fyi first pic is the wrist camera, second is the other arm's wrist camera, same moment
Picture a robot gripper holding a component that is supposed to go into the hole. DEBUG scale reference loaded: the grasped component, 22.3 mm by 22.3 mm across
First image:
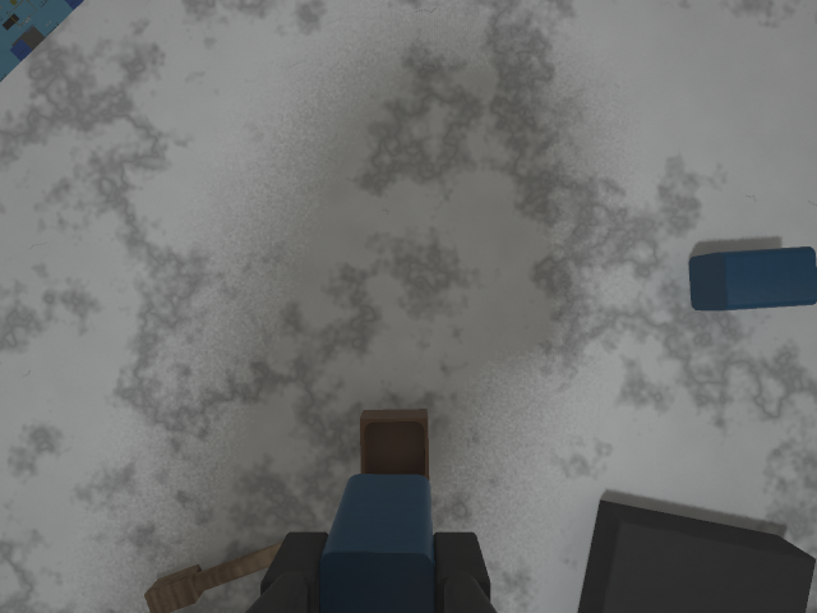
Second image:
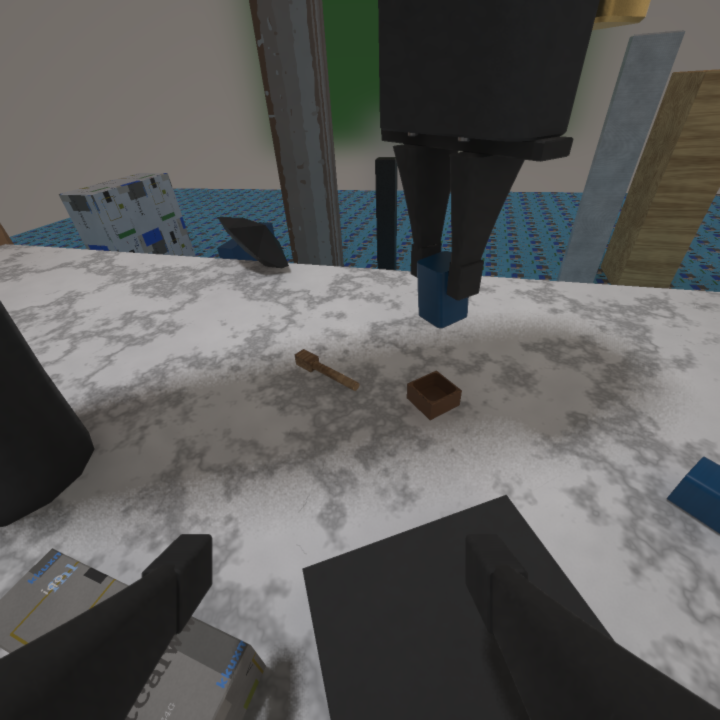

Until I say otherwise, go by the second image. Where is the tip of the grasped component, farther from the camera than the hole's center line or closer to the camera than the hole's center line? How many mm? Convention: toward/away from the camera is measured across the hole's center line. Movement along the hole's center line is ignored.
1 mm farther

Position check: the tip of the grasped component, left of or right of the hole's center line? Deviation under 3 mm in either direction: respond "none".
none

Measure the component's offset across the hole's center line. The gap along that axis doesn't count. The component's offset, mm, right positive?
1 mm

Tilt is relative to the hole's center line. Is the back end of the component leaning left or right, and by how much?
Left, 4°

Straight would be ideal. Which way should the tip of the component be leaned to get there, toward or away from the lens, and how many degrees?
Toward the lens, 2°

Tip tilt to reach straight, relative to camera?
2° toward the camera.
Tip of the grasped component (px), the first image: (388, 514)
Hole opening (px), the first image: (394, 452)
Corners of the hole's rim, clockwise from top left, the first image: (363, 422), (424, 421), (425, 481), (364, 482)
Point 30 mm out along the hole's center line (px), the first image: (391, 481)
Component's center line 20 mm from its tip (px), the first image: (382, 561)
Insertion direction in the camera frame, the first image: [0.00, 0.00, 1.00]
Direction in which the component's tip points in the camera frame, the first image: [0.02, -0.07, 1.00]
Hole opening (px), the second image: (434, 386)
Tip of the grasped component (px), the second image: (442, 315)
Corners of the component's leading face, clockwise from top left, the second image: (416, 314), (444, 302), (470, 316), (440, 330)
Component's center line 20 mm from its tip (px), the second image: (443, 284)
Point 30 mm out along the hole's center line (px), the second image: (437, 351)
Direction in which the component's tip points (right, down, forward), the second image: [0.13, 0.78, 0.61]
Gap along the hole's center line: 56 mm
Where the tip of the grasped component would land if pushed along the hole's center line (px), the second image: (435, 386)
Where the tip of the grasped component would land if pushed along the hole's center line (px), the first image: (394, 449)
